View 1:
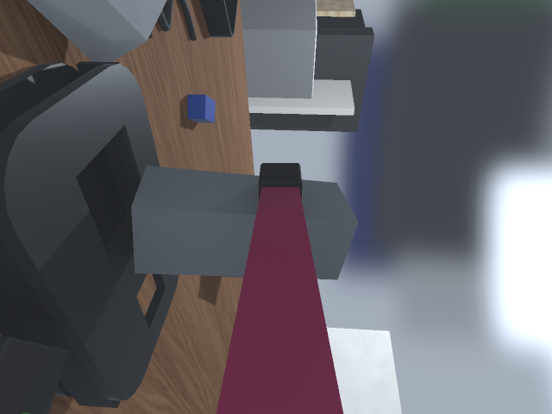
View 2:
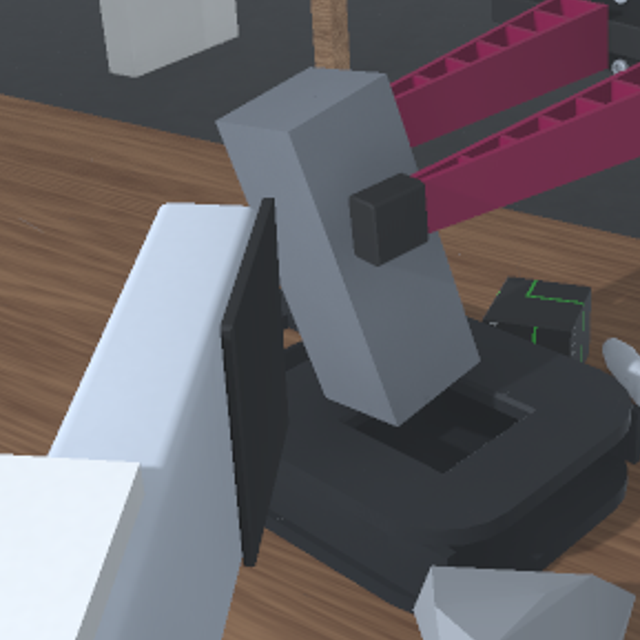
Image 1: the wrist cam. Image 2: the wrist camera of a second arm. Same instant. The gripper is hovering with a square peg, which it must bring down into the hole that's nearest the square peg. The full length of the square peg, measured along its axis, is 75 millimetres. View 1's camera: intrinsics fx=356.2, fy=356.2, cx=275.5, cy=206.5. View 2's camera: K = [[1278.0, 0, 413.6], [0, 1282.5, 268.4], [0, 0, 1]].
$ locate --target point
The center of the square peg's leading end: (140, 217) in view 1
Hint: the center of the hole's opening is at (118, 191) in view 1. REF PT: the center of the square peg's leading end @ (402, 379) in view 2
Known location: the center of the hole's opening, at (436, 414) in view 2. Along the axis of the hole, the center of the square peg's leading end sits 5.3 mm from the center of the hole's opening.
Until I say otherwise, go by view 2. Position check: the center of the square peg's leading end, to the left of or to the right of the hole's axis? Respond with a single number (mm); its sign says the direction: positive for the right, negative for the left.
-8.1

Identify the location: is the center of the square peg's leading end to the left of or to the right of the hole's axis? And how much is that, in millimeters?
Left, 8.1 mm

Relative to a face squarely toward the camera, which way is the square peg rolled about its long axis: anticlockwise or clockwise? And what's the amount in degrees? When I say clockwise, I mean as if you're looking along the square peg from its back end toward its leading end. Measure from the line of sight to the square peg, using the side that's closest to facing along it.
Anticlockwise, 31 degrees

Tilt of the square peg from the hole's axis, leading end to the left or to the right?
Right

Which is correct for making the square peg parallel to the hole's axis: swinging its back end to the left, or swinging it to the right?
Right

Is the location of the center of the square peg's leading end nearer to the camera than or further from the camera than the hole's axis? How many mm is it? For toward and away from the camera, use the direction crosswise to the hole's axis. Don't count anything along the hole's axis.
Further, 7.9 mm

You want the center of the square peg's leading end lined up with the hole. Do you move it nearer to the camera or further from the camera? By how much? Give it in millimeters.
Nearer, 7.9 mm

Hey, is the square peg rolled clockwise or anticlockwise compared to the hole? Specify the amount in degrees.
Clockwise, 5 degrees
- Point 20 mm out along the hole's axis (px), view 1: (175, 193)
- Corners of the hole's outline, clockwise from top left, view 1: (124, 128), (145, 200), (111, 257), (78, 177)
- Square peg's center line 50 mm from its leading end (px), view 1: (276, 226)
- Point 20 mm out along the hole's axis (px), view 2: (434, 342)
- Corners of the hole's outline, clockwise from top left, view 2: (342, 419), (431, 365), (530, 409), (443, 470)
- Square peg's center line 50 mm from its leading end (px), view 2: (336, 199)
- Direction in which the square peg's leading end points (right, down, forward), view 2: [0.29, 0.85, 0.44]
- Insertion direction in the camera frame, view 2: [0.03, 0.89, 0.45]
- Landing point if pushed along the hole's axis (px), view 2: (403, 398)
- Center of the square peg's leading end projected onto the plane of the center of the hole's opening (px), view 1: (126, 217)

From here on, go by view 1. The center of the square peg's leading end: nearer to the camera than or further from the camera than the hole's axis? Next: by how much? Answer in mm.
Further, 6.9 mm
